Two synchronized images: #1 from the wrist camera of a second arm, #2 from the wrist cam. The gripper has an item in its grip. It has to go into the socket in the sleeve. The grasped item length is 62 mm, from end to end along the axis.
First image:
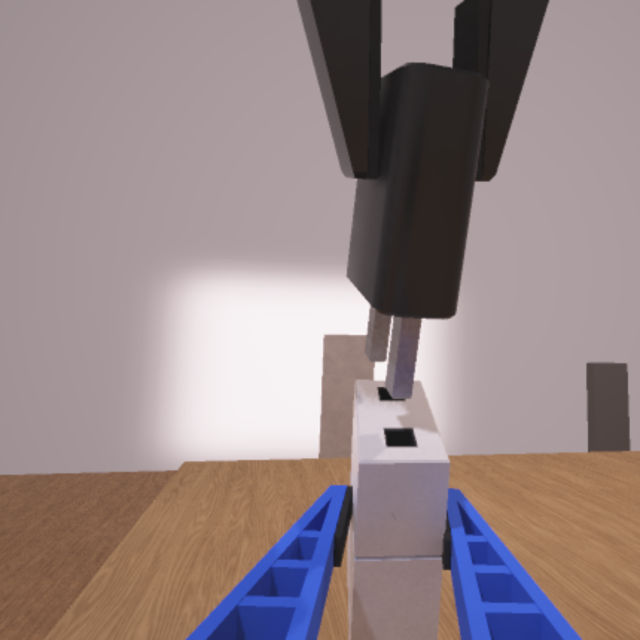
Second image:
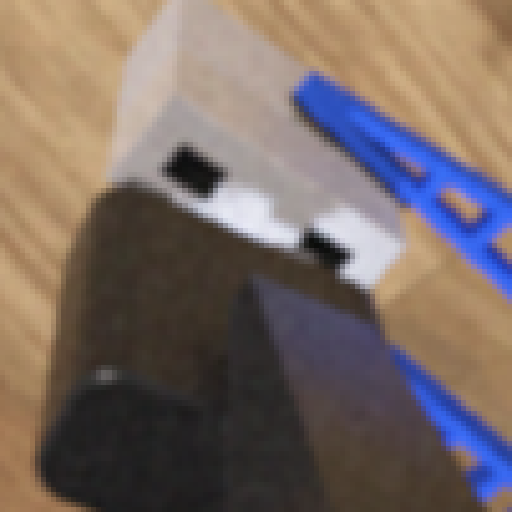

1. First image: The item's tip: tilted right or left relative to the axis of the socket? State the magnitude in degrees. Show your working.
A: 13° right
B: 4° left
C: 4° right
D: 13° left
Tip at (385, 374)
50 mm back along its center line: (414, 142)
If it were straight, that would be at (397, 140)
The difference has a component of 17.4 px right
At about 4.9 px/mm, that's 17.4 / 4.9 = 3.6 mm
Its back end leans asin(3.6 / 50) = 4° that way, so its tip points left
Answer: B

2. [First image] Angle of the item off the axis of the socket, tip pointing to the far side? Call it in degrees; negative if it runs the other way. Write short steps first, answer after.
If it were straight, the item would be seen about 70° from end-on
It's seen about 71° from end-on
Its back end leans 71 - 70 = 1° to the far side, so its tip points to the near side
Answer: -1

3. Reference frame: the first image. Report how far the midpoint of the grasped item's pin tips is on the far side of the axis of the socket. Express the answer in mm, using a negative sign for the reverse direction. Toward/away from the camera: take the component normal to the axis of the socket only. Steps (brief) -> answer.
The first image: tip at (385, 374), socket at (395, 413)
The second image: tip at (217, 227), socket at (258, 214)
Let g be the gap along the axis, d the offset away from the first image's camera, and s the offset to the right in the first image
s ≈ -2.6 mm
In the first image it looks 8.2 mm out along the axis: 0.92 g + 0.4 d = 8.2
In the second image it looks 1.5 mm out along the axis: 0.47 g - 0.62 d - 0.63 s = 1.5
Solving: g = 6.6 mm, d = 5.2 mm
Answer: 5.2

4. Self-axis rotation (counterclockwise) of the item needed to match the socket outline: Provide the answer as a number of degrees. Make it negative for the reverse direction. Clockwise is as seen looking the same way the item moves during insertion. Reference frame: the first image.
-9

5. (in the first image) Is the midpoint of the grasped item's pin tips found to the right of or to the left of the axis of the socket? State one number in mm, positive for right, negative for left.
-2.6

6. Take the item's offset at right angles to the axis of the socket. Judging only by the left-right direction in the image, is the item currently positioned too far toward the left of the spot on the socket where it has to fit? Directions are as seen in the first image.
Yes
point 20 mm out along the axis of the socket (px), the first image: (400, 322)
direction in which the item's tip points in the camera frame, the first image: [-0.13, 0.98, 0.15]
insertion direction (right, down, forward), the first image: [-0.06, 0.98, 0.17]
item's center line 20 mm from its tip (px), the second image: (223, 296)
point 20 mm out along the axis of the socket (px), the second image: (262, 288)
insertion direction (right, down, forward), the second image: [-0.02, -0.31, 0.95]
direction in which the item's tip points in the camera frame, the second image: [-0.05, -0.25, 0.97]
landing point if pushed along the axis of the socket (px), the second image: (218, 204)
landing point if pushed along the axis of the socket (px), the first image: (383, 403)
